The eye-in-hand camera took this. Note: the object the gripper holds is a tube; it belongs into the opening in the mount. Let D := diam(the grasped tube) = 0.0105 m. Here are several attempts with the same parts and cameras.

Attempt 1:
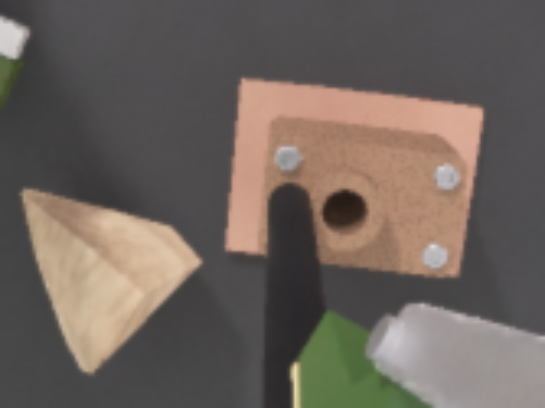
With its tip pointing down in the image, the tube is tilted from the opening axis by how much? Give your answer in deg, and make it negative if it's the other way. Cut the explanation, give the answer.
-2.1
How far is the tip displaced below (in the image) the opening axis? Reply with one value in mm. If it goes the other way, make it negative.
-1.8
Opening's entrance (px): [345, 212]
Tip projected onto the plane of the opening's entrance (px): [289, 203]

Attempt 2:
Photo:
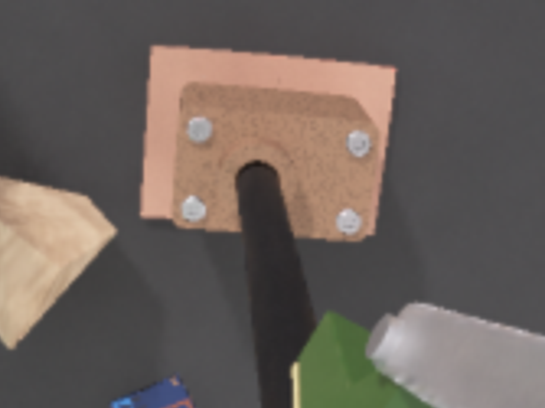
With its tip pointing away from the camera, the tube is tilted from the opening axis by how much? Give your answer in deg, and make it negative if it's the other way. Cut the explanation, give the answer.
0.0
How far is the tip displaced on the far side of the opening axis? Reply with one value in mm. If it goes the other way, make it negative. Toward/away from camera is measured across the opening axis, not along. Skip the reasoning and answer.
0.1
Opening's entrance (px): [257, 182]
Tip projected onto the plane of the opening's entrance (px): [257, 182]

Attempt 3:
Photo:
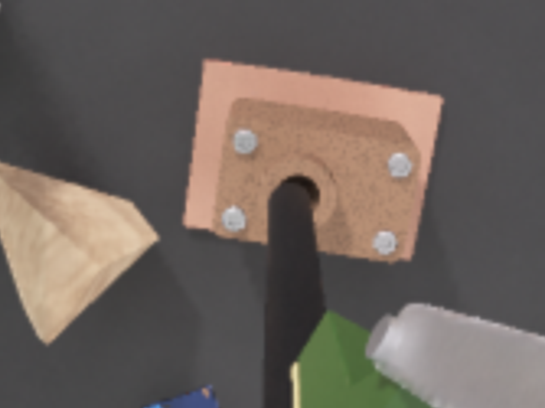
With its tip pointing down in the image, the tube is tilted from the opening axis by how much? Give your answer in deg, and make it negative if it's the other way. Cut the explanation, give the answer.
0.0
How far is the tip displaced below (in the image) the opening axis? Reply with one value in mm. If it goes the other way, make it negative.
-0.1
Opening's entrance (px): [297, 196]
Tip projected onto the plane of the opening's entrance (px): [289, 196]

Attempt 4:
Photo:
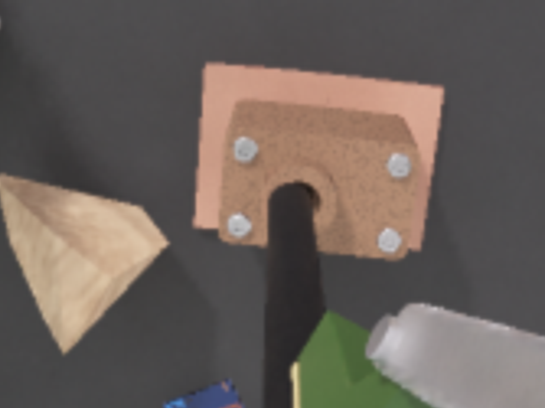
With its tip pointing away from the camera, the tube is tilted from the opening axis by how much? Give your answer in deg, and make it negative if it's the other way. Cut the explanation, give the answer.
3.0
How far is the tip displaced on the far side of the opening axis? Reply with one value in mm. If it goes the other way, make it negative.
-3.1
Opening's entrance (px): [298, 202]
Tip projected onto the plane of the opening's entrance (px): [290, 190]

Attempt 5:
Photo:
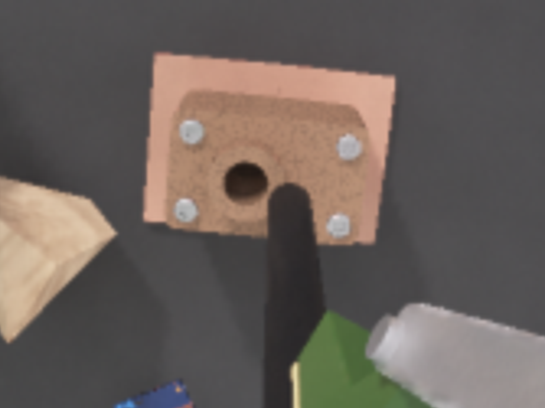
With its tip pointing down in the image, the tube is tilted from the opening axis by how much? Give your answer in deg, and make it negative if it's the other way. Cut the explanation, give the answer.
0.0
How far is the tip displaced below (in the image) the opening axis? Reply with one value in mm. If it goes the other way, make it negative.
2.8
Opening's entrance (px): [245, 183]
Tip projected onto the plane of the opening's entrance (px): [289, 196]
